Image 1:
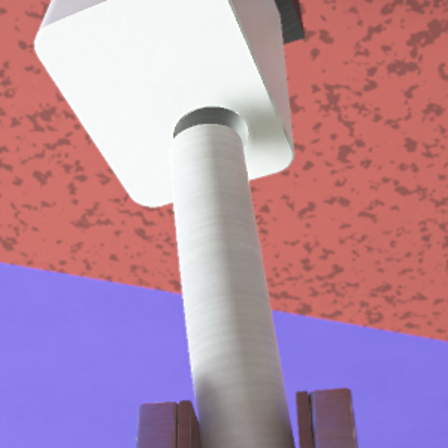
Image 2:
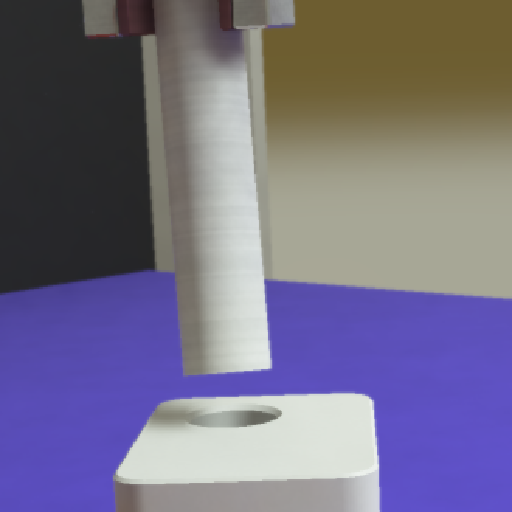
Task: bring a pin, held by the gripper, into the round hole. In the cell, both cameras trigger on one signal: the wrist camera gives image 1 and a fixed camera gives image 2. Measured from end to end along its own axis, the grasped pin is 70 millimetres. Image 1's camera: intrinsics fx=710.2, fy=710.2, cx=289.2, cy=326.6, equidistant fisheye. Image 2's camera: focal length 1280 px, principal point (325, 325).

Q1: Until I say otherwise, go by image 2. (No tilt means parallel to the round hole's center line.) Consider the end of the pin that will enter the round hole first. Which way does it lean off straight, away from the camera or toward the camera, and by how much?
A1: Toward the camera, 11°

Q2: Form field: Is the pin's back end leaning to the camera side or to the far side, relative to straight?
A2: The back end leans 11° to the far side.

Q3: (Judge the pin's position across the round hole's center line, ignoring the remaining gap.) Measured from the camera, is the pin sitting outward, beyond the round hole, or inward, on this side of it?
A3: Inward

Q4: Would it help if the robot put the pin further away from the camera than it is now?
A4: Yes

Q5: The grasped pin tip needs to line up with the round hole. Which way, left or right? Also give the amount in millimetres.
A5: 0.6 mm right

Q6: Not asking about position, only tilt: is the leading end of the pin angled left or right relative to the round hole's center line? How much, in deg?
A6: 2 deg right

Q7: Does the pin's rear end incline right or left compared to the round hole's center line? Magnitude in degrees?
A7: 2 deg left
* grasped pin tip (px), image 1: (206, 149)
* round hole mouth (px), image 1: (213, 137)
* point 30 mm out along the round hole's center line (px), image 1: (210, 251)
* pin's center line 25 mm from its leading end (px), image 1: (221, 263)
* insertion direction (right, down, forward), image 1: [-0.06, -0.81, 0.58]
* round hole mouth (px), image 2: (233, 415)
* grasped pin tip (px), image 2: (227, 372)
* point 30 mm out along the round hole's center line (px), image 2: (223, 227)
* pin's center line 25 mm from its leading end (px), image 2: (214, 212)
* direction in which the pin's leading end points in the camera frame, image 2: [0.08, 1.00, -0.02]
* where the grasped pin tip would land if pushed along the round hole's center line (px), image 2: (230, 421)
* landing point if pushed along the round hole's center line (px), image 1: (206, 123)
